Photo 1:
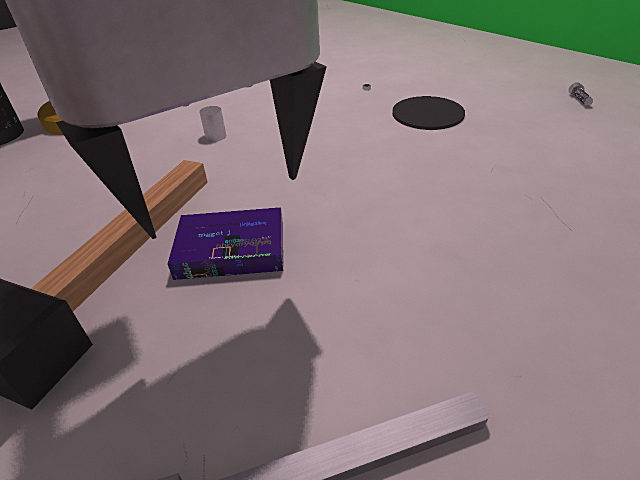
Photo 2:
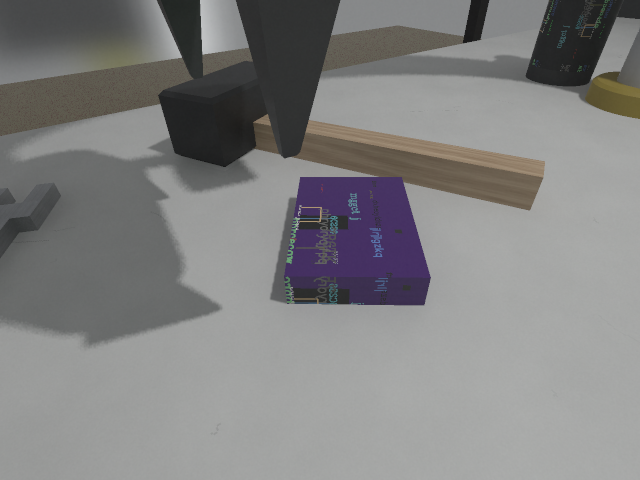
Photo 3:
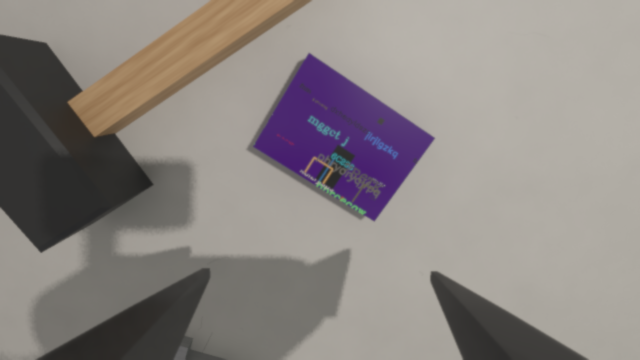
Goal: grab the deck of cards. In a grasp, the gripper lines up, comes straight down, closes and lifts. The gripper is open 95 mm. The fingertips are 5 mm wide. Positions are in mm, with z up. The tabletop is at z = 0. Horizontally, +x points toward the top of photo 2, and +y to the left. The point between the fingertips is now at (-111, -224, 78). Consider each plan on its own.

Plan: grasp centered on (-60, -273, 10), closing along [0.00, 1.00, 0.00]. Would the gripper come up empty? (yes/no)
no

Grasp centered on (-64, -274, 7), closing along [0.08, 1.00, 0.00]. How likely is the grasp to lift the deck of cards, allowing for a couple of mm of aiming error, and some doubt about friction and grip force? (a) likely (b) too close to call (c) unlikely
a

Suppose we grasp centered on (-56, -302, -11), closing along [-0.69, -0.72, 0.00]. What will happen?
A finger hits the table on the way in.

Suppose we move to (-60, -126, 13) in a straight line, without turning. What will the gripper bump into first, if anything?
Nothing

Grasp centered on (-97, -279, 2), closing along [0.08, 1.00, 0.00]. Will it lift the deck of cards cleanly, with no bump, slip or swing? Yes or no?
Yes

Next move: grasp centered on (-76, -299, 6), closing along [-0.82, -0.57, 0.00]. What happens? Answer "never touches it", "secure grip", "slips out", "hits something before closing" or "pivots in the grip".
slips out

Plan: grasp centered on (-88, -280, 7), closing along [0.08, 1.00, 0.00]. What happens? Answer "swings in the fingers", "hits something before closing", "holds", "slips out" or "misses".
holds

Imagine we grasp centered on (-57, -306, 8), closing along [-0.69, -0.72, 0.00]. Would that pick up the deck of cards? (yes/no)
no

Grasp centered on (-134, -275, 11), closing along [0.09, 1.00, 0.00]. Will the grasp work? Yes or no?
Yes

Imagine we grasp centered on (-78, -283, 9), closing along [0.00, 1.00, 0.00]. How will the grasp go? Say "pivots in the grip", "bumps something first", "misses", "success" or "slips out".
success
